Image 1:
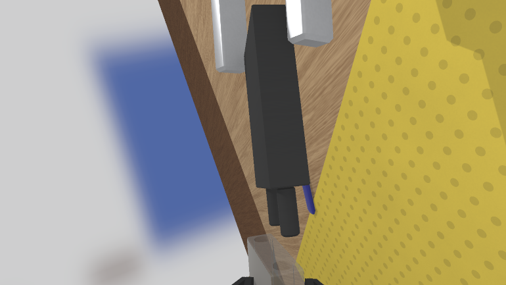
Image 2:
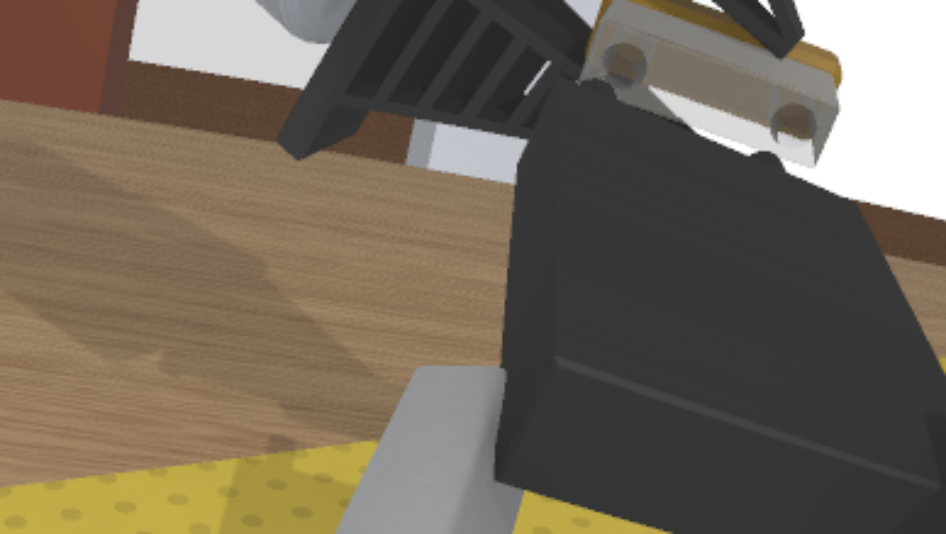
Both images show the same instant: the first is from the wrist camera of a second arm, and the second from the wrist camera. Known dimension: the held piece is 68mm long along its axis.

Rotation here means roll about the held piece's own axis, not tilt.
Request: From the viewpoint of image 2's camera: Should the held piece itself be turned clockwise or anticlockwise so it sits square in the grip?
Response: anticlockwise
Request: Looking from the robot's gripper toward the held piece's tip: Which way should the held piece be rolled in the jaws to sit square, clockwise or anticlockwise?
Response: anticlockwise
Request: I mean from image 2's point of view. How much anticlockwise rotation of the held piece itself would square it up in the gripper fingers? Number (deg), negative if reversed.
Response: +28
